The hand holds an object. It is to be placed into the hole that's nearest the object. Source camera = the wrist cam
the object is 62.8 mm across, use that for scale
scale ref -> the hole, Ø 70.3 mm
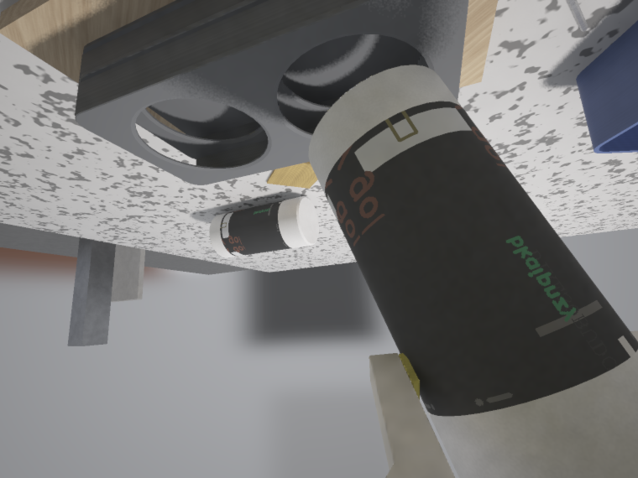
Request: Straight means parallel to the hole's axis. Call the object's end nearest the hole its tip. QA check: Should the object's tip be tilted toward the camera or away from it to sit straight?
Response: The tip should be tilted 5° toward the camera.
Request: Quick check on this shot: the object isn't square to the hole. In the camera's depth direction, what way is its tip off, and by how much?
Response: Away from the camera, 5°
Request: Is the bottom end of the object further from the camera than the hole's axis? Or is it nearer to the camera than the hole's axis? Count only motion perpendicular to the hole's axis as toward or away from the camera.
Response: nearer
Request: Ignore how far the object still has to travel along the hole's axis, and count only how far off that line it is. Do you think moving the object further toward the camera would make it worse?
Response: Yes
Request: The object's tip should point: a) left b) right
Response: b
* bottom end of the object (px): [372, 129]
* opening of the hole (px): [351, 100]
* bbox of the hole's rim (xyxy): [277, 36, 429, 140]
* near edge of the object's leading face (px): [368, 77]
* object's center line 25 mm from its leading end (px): [398, 173]
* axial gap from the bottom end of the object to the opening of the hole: 19.2 mm
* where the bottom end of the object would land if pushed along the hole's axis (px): [369, 91]
